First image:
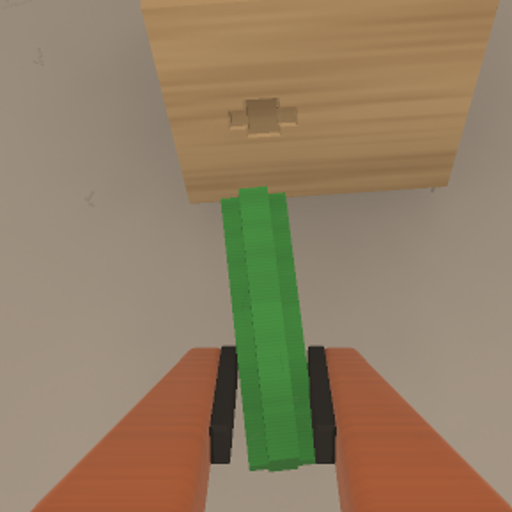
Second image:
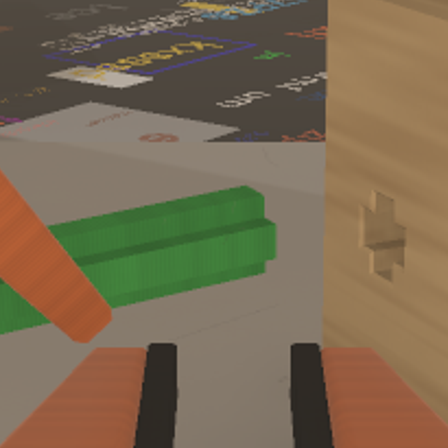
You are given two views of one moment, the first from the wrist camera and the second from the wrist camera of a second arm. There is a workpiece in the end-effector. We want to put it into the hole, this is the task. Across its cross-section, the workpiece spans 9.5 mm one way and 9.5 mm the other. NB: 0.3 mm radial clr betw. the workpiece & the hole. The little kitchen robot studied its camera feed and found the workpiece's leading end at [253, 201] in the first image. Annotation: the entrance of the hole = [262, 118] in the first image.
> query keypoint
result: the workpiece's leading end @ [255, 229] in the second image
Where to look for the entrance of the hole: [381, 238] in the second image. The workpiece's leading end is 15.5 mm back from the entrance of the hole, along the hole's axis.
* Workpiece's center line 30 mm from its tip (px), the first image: [276, 399]
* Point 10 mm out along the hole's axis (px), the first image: [265, 176]
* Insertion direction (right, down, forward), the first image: [-0.06, -0.94, 0.32]
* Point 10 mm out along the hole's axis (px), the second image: [306, 249]
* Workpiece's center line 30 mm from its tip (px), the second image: [13, 282]
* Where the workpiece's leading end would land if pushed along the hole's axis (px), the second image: [373, 212]
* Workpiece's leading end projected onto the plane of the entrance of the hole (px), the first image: [248, 110]
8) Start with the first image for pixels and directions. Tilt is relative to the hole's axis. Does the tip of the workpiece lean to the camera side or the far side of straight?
It leans to the camera side, by 3°.
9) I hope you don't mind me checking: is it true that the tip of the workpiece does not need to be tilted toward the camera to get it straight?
Yes
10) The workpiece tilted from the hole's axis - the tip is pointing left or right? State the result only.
Left
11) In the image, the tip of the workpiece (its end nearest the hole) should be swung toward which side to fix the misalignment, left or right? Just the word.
right
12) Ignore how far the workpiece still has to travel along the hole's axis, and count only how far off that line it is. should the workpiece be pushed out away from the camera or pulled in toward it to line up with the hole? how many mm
pushed out away from the camera, 3 mm
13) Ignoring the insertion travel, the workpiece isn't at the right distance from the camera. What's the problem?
It's too close to the camera.
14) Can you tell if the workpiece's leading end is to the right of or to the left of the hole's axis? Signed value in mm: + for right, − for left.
-2
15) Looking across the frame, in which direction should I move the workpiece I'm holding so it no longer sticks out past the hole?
To the right.
